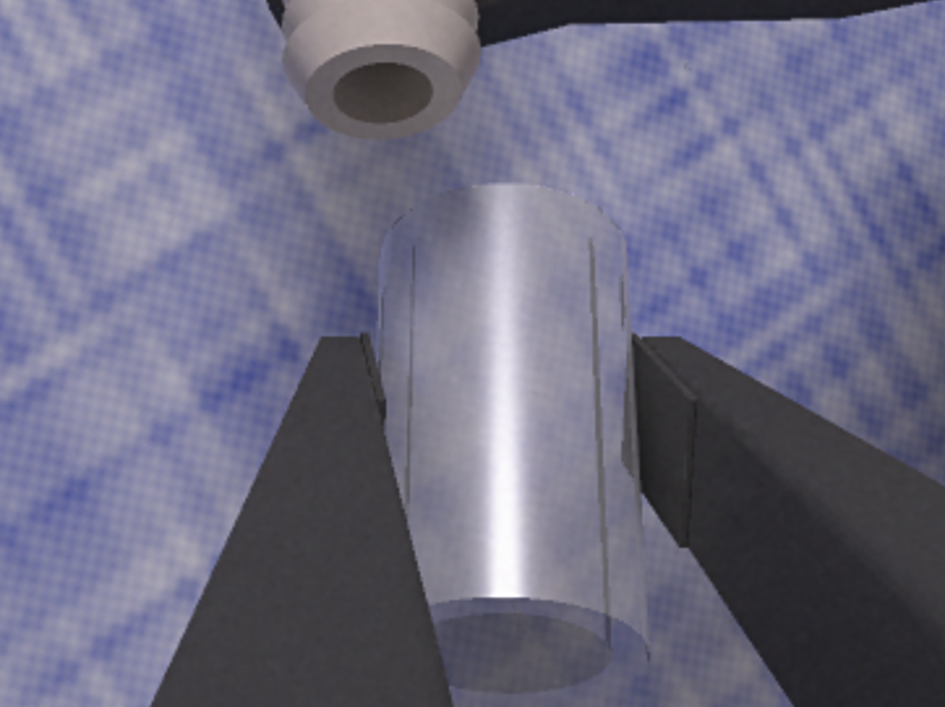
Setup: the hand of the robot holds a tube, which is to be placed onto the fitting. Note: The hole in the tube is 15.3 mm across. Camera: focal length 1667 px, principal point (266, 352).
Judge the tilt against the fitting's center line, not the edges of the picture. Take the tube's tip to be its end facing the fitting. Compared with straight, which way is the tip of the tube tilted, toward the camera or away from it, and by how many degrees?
Away from the camera, 5°

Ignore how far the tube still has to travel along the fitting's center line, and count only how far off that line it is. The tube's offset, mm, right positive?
8.6 mm

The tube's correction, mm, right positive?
-8.6 mm

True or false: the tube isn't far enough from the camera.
False

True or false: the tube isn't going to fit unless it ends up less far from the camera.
True

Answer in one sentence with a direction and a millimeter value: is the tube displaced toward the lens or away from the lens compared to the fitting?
It is displaced 22.5 mm away from the lens.

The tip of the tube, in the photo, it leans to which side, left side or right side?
right

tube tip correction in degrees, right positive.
-3
